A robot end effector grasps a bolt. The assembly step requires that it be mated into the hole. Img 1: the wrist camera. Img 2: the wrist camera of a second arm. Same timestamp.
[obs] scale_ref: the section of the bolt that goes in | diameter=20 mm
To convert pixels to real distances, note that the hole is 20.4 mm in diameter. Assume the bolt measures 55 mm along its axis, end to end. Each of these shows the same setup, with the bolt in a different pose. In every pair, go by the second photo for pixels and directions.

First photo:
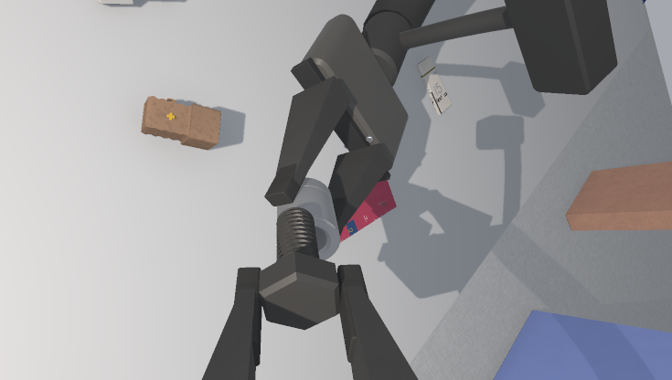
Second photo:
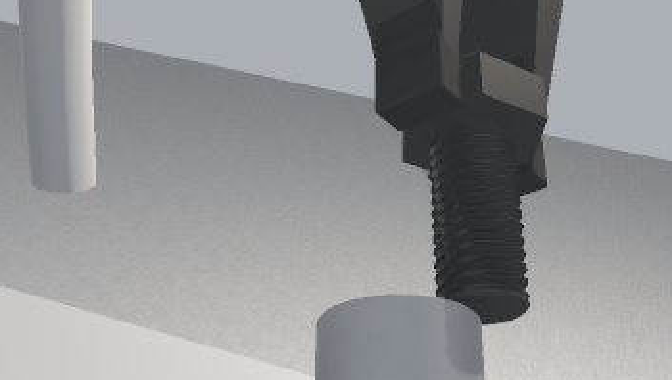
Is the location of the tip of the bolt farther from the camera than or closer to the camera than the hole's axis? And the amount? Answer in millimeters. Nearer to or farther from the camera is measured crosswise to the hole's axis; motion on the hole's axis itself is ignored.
closer, 1.8 mm
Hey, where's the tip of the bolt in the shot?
(483, 310)
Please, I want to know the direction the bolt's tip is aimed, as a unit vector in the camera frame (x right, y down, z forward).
[0.00, 0.92, -0.40]
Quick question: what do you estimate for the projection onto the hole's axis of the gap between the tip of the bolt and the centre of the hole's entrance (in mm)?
1.6 mm

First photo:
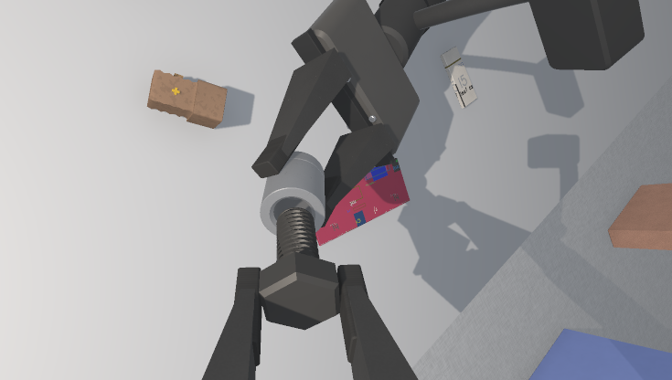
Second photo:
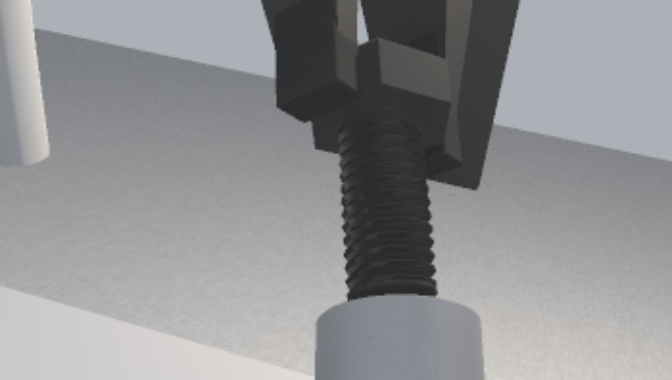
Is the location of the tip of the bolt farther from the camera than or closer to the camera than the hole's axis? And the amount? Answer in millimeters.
closer, 1.5 mm
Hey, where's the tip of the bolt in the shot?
(392, 299)
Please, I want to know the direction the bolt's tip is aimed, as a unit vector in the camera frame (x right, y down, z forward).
[0.06, 0.94, -0.33]
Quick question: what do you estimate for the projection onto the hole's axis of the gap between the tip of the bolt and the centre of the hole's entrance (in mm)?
5.1 mm

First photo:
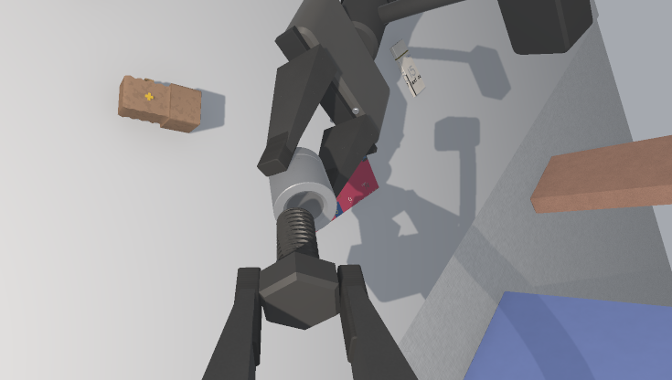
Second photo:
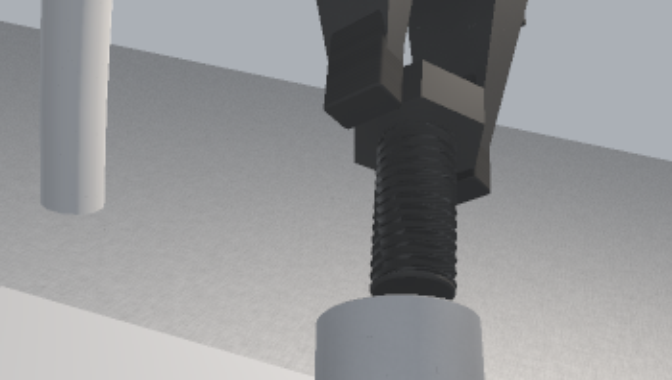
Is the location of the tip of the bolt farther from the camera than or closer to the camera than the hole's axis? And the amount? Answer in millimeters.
farther, 5.9 mm
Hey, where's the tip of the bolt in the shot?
(412, 295)
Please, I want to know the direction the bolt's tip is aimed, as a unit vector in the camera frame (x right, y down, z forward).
[-0.05, 0.88, -0.46]
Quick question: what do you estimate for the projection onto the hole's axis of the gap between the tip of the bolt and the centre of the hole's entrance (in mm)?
8.9 mm

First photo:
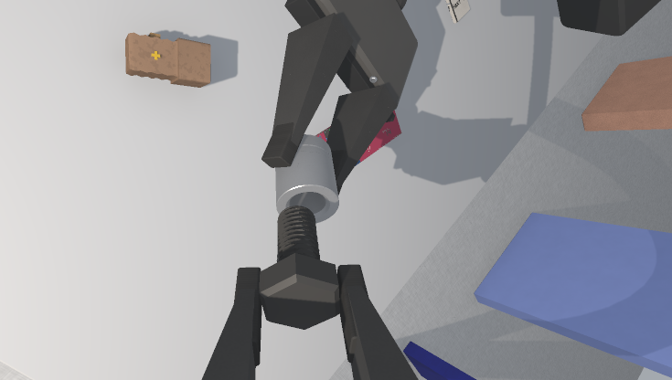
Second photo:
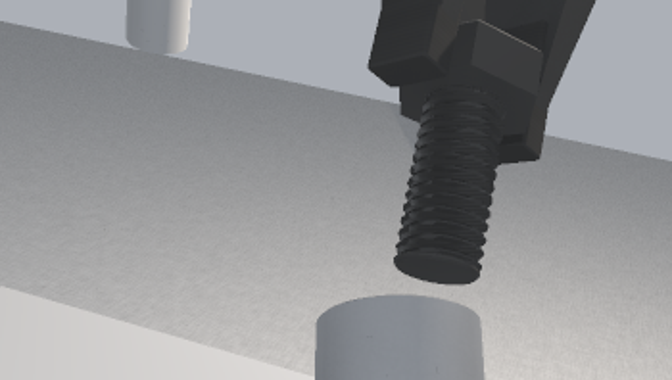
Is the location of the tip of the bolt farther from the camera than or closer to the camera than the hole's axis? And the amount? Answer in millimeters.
farther, 2.7 mm
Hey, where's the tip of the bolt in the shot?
(436, 272)
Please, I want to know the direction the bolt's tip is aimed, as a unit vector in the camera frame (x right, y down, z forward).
[-0.19, 0.94, -0.28]
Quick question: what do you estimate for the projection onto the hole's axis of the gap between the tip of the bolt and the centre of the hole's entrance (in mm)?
12.9 mm

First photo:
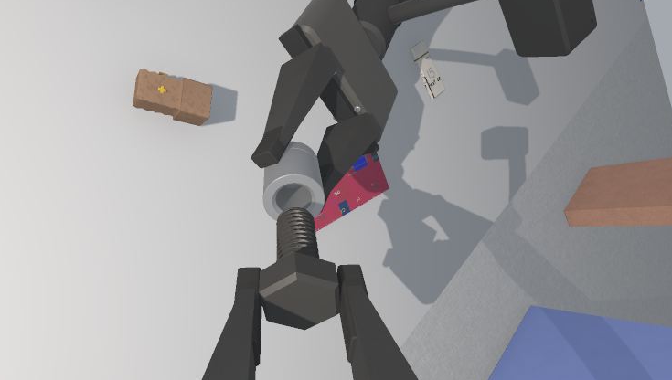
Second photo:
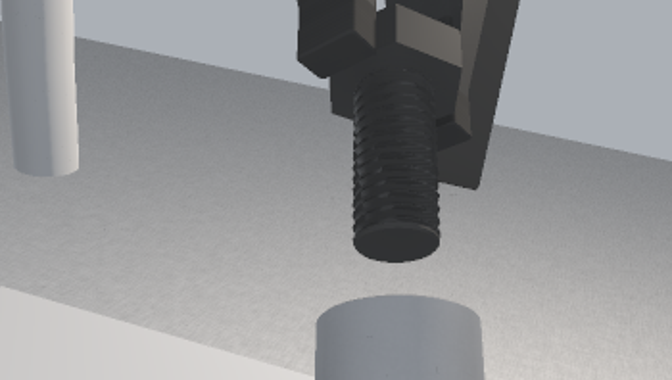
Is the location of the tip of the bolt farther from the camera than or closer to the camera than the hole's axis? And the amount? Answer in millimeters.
0.0 mm
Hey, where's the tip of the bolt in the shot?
(396, 246)
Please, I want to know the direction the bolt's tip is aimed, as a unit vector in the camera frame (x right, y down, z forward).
[0.00, 0.92, -0.40]
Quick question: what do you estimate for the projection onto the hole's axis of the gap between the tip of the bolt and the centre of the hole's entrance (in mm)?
18.2 mm
